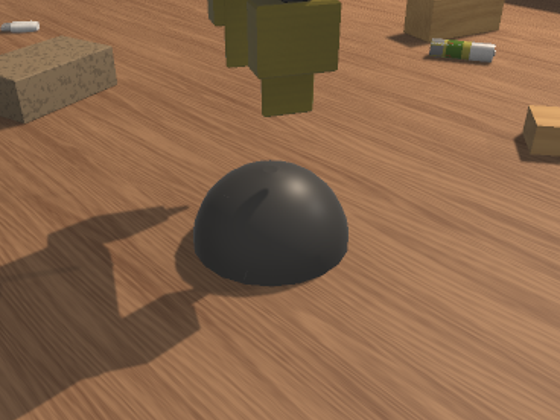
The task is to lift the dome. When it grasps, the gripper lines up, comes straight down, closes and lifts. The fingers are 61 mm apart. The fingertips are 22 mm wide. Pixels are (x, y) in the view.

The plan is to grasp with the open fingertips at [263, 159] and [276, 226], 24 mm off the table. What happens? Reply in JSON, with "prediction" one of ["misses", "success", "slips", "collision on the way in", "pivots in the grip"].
{"prediction": "slips"}
